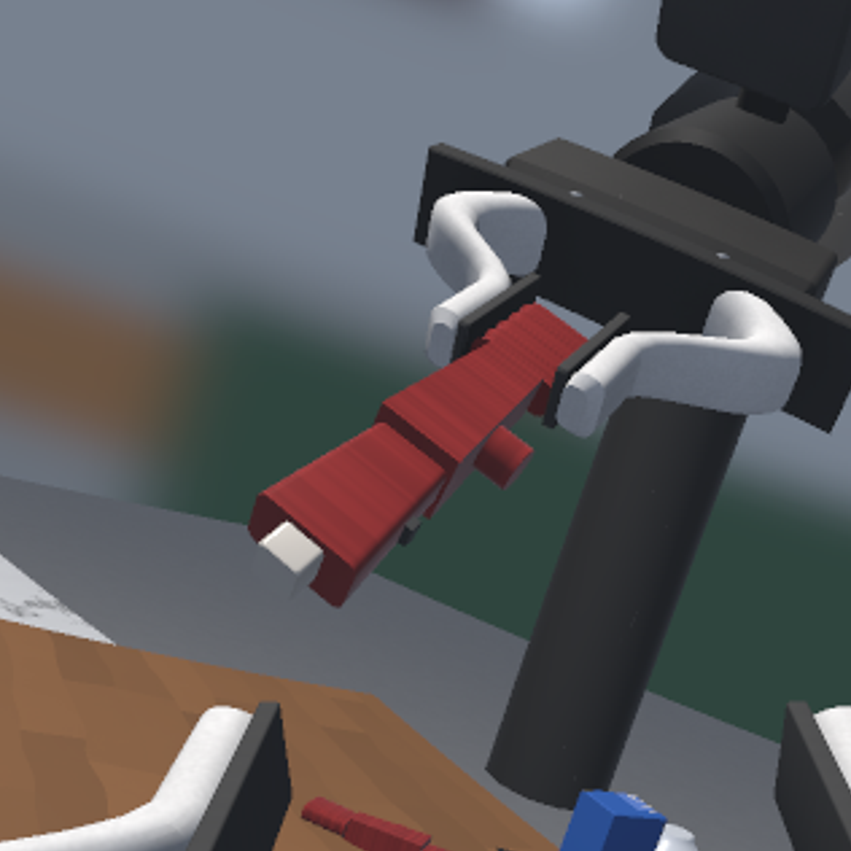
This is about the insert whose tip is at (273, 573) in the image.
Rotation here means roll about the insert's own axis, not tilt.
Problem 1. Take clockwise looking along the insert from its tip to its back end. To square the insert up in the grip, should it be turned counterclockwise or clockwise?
Counterclockwise

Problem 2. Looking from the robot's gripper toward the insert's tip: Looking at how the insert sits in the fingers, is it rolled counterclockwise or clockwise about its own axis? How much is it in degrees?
Counterclockwise, 13°
